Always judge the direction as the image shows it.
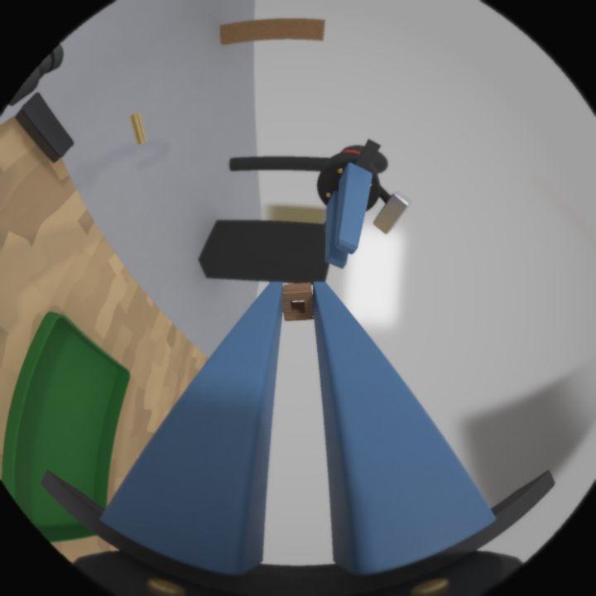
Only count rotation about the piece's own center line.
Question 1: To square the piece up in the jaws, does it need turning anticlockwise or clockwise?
clockwise
